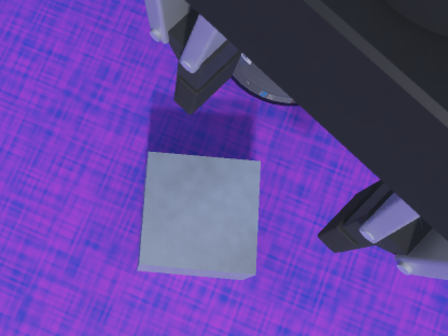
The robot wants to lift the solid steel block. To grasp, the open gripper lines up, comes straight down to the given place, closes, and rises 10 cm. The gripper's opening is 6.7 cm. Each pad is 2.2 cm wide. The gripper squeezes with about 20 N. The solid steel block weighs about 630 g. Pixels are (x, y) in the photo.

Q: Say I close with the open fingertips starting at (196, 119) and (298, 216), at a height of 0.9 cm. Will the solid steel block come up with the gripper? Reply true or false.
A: false
